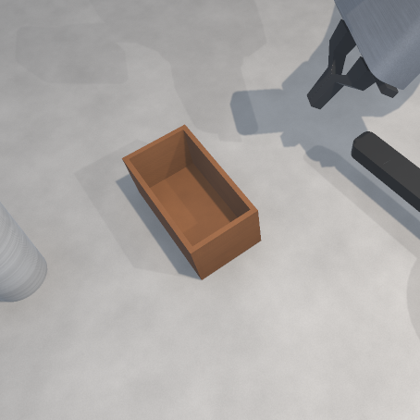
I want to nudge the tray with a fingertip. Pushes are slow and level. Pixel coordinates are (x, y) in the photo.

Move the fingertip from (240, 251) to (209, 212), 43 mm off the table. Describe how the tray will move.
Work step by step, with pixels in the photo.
In the photo, it goes mostly up.
The center of mass is at (194, 203). Projected to the push's height, it's at (188, 187).
The push's line passes through the center of mass.
Pushing up, through the center of mass, slides it with almost no turn.
Answer: It slides along with almost no turn.
